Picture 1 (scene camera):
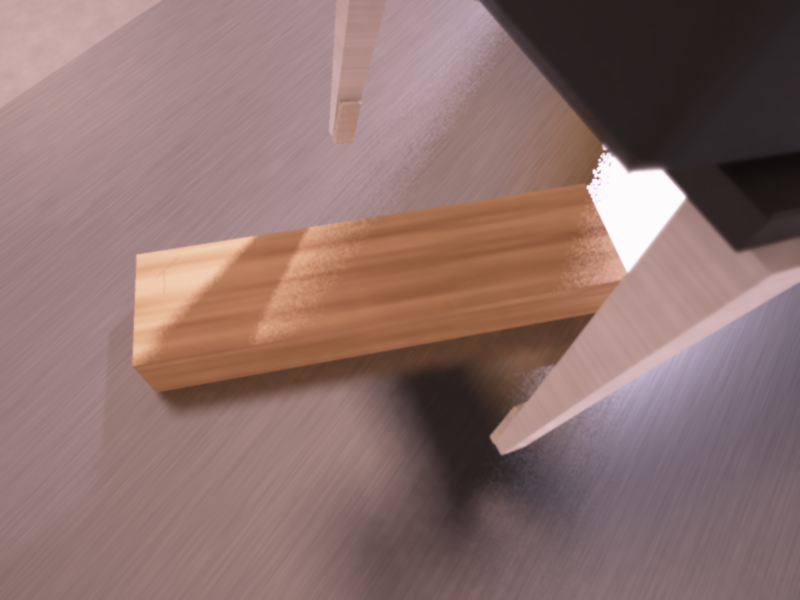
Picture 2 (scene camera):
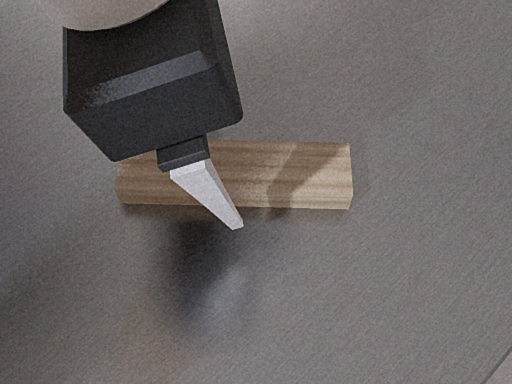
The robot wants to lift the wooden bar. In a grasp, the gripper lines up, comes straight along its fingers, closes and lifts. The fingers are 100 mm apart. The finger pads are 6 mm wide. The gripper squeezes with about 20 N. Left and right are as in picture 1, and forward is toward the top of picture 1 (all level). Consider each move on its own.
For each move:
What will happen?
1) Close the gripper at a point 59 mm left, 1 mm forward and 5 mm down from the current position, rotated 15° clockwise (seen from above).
The fingers miss it, and close on air.
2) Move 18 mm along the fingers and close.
It's held firmly, and lifts cleanly.
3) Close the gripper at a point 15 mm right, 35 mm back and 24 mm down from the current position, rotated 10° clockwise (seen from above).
A finger hits the wooden bar on the way in.
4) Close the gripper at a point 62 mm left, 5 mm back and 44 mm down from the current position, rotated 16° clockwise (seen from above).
A finger hits the table on the way in.
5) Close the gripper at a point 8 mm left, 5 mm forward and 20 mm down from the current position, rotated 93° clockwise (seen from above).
A finger hits the wooden bar on the way in.
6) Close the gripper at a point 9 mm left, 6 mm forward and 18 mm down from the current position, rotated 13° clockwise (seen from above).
It's held firmly, and lifts cleanly.
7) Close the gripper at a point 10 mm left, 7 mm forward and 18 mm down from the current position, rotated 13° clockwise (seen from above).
It's held firmly, and lifts cleanly.
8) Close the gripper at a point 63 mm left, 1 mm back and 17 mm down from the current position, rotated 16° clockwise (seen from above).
It's held firmly, and lifts cleanly.
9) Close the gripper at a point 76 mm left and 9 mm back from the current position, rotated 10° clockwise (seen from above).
The fingers miss it, and close on air.
